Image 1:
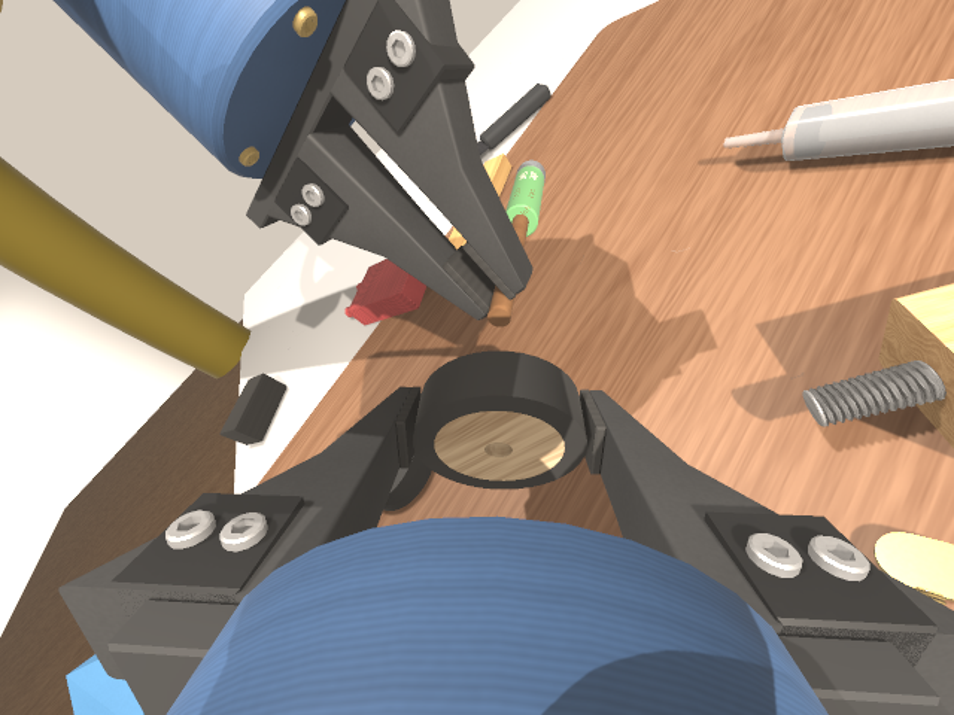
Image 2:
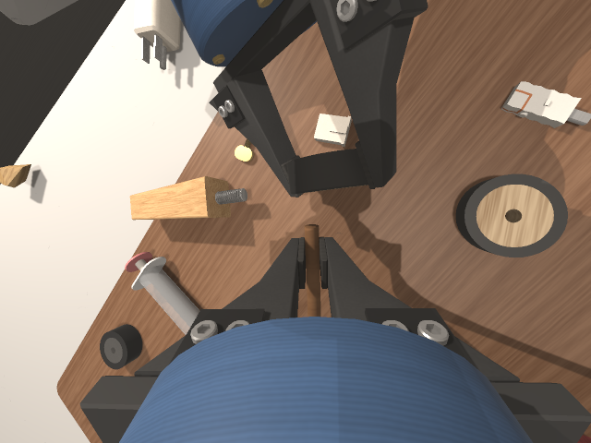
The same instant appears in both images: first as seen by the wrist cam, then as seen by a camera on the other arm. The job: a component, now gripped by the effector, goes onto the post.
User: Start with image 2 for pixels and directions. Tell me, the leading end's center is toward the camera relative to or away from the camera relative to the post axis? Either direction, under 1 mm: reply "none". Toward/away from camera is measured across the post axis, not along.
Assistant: Away
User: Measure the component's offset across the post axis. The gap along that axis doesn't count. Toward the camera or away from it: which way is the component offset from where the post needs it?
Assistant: Away
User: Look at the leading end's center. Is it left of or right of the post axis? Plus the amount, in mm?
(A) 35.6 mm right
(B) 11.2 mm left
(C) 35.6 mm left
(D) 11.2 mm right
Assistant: D
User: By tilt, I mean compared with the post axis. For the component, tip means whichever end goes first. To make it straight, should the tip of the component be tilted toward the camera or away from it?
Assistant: The tip should be tilted 5° away from the camera.
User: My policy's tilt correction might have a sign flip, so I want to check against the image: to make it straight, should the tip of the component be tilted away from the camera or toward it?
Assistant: The tip should be tilted away from the camera.
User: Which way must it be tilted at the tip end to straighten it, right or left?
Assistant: left
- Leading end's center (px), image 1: [499, 404]
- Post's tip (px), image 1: [498, 318]
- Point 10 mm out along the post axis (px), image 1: [493, 342]
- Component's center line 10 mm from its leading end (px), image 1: [498, 434]
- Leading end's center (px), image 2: [334, 189]
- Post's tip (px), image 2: [311, 225]
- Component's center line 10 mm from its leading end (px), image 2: [332, 168]
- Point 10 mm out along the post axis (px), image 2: [310, 203]
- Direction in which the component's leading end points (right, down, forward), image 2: [0.12, 0.99, 0.10]
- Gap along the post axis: 14.7 mm
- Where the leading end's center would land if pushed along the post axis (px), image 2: [335, 218]
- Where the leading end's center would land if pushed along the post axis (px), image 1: [505, 367]
